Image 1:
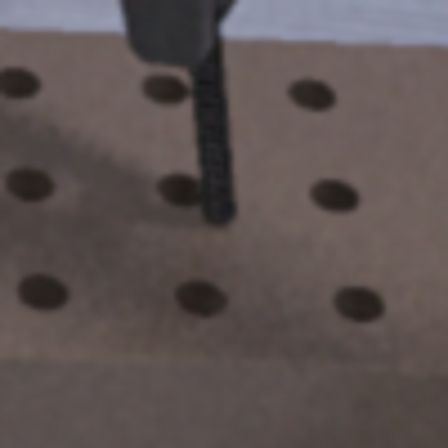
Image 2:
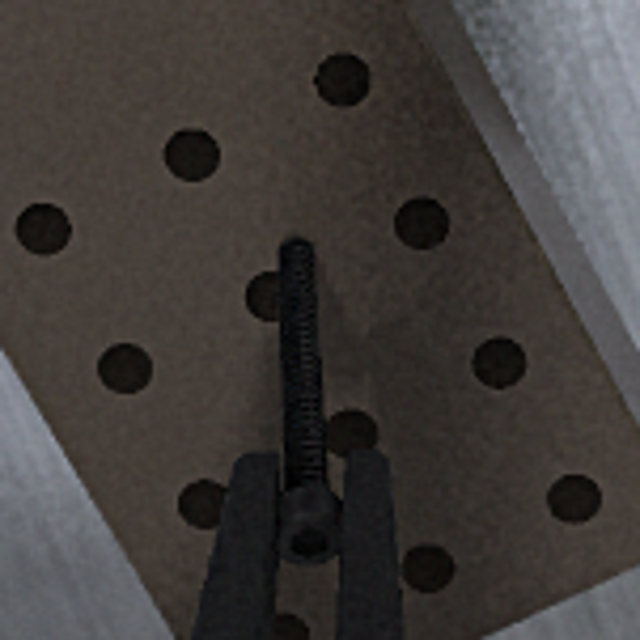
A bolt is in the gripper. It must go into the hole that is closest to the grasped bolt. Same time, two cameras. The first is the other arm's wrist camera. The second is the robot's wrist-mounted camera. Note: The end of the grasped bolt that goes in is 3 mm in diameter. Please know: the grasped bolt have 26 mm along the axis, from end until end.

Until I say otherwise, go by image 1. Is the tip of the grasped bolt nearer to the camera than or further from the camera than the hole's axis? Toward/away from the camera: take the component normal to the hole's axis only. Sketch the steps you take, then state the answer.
Image 1: tip at (220, 215), hole at (182, 190)
Image 2: tip at (295, 251), hole at (272, 296)
Let g be the gap along the axis, d the offset away from image 1's camera, and s the offset to the right in image 1
s ≈ 3.6 mm
In image 1 it looks -1.4 mm out along the axis: 0.75 g + 0.66 d - 0.01 s = -1.4
In image 2 it looks 1.2 mm across the axis (right is positive): -0.93 d - 0.36 s = 1.2
Solving: g = 0.5 mm, d = -2.7 mm
Answer: Nearer

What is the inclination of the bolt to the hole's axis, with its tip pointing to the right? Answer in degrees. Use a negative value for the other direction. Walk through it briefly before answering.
Tip at (220, 215)
10 mm back along its center line: (212, 127)
If it were straight, that would be at (241, 127)
The difference has a component of 28.3 px to the left
At about 12.27 px/mm, that's 28.3 / 12.27 = 2.3 mm
Its back end leans asin(2.3 / 10) = 13° that way, so its tip points to the right
Answer: 13
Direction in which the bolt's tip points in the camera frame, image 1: [0.18, 0.70, 0.69]
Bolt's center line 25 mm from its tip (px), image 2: (308, 523)
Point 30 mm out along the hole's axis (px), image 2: (228, 562)
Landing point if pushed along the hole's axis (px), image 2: (296, 248)
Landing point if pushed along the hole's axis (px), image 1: (219, 219)
